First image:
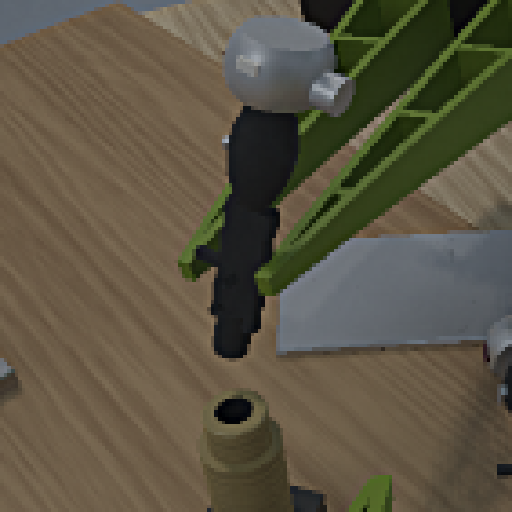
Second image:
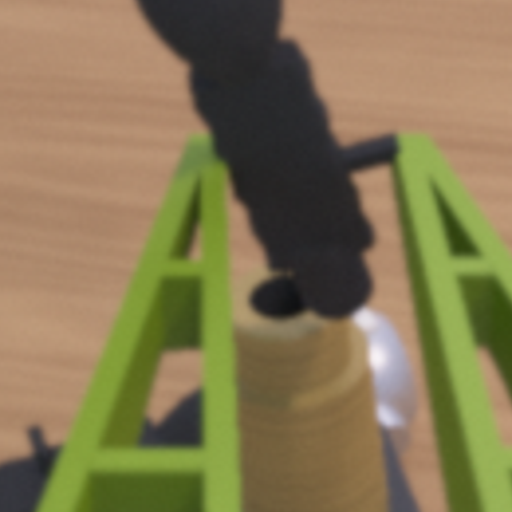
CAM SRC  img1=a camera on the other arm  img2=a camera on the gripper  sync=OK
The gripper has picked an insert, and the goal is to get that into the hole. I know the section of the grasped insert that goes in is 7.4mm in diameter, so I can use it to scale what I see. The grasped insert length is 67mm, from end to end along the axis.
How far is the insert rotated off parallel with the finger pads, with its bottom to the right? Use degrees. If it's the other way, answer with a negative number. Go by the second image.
18.2

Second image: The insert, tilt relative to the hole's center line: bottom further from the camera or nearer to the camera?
further

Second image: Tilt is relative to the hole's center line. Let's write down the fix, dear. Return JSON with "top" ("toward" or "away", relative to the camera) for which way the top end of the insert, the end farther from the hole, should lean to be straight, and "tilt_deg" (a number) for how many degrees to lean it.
{"top": "away", "tilt_deg": 9.8}

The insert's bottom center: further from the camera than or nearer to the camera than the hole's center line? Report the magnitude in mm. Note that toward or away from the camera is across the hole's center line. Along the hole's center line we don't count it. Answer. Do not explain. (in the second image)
nearer, 9 mm

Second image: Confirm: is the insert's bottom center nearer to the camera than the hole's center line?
yes

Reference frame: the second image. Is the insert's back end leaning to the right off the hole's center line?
no

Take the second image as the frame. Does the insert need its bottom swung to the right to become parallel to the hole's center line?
no

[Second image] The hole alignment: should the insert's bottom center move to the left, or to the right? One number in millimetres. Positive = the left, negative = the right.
6

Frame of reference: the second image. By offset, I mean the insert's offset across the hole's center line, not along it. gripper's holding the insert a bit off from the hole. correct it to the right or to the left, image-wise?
to the left
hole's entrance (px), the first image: (233, 410)
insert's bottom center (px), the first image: (230, 348)
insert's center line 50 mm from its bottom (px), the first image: (268, 121)
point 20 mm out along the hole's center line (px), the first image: (219, 331)
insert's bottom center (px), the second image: (339, 293)
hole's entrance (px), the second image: (283, 296)
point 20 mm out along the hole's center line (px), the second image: (261, 146)
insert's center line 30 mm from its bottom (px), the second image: (253, 89)
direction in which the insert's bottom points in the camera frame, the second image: [0.31, 0.66, 0.68]
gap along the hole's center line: 7 mm
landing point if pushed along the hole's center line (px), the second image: (346, 343)
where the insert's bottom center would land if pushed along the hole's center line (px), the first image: (234, 374)

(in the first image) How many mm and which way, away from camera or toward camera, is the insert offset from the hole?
11 mm away from the camera.
